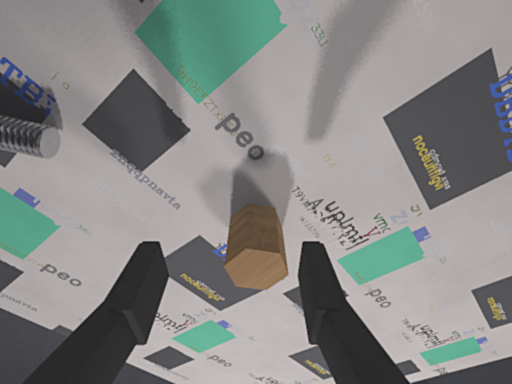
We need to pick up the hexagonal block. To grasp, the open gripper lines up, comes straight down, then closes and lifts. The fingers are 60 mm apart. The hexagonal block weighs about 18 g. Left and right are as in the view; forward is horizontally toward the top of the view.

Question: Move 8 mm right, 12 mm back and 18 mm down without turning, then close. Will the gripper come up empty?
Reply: No.

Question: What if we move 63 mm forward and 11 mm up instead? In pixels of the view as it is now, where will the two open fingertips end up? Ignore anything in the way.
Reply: (108, 134) and (326, 134)

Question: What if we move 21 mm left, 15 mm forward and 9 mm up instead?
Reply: (96, 250) and (252, 250)
